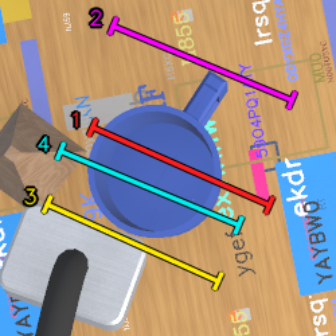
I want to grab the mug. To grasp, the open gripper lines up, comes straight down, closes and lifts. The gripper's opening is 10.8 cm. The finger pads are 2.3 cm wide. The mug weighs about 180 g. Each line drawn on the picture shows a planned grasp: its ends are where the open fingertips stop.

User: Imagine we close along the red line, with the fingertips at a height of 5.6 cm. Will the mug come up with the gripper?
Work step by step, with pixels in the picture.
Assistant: Open fingertips: [92, 127] and [269, 205]
Way in: clear.
The fingers overlap it by 2.5 cm from their tips.
Width at the pads: 7.1 cm
Once gripped, the pads press on it head-on.
Weight: about 180 g
Center of mass: [164, 166], 0.4 cm horizontally from the middle of where it's gripped
The pads can hold that.
Answer: Yes
